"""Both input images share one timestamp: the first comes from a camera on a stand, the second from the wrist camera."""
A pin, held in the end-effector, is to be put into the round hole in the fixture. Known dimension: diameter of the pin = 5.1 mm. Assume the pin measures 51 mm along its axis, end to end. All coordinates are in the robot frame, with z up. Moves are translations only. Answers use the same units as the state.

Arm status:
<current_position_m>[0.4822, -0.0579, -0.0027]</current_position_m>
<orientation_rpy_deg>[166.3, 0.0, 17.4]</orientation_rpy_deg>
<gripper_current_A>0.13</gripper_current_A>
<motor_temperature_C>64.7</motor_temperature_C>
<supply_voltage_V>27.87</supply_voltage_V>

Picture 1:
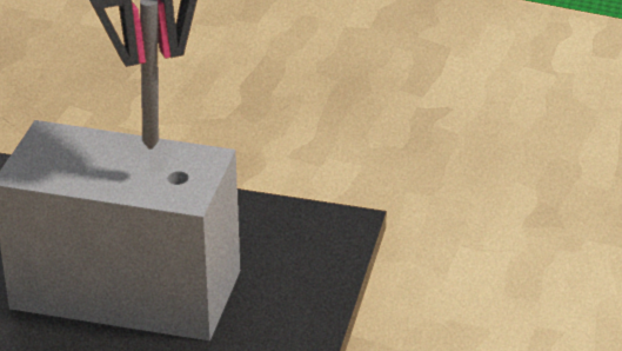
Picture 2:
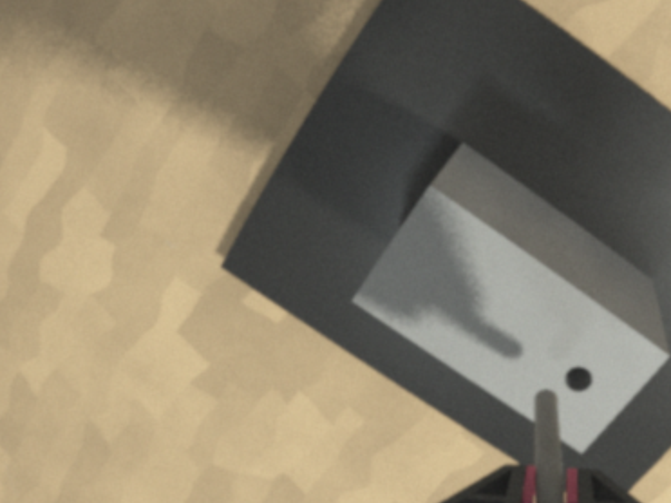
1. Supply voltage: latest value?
27.87 V
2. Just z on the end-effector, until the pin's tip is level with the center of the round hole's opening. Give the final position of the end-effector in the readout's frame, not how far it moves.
[0.4822, -0.0579, -0.0147]
